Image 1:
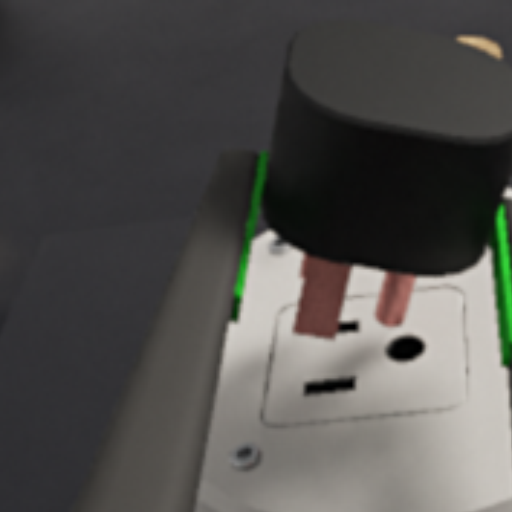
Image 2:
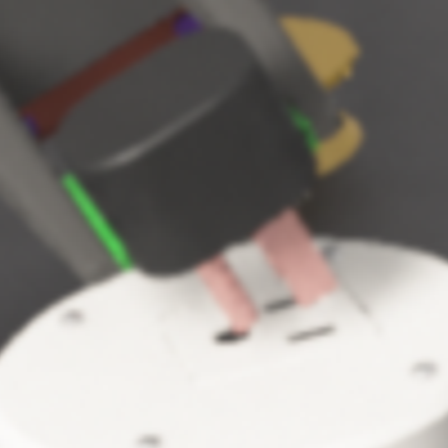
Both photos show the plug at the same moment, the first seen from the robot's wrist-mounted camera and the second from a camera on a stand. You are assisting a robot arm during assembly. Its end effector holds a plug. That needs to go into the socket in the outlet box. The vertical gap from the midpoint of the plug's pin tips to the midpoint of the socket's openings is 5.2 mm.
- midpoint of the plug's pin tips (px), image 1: [350, 312]
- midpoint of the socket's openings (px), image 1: [366, 352]
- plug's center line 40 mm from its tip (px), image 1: [407, 81]
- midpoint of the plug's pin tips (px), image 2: [280, 301]
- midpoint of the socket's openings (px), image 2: [268, 326]
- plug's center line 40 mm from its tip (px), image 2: [155, 99]
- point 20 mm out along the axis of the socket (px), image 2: [251, 209]
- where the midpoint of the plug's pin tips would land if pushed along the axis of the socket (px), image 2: [284, 332]
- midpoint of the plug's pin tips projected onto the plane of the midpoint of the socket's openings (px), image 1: [356, 339]
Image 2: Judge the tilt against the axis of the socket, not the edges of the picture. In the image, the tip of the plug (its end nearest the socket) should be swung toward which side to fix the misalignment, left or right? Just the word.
left
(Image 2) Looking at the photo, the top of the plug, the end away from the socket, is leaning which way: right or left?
left
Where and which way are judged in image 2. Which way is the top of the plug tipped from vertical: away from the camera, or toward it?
toward
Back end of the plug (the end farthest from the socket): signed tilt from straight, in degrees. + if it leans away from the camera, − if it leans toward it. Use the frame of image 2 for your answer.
-5°
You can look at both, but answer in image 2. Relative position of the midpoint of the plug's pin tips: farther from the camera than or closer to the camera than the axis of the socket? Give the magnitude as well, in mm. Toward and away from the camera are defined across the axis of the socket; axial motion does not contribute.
closer, 2.9 mm
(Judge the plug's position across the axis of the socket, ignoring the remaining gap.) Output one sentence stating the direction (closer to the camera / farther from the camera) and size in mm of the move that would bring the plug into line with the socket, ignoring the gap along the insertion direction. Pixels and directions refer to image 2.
Move it 2.9 mm farther from the camera.
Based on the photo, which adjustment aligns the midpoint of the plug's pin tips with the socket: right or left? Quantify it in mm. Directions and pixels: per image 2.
left, 2.4 mm
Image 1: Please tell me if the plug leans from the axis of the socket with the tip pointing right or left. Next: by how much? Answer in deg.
left, 21 deg
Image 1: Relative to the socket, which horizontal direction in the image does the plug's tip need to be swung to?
Right
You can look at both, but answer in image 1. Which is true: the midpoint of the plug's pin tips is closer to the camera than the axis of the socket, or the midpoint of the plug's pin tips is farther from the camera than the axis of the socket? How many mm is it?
farther, 3.6 mm
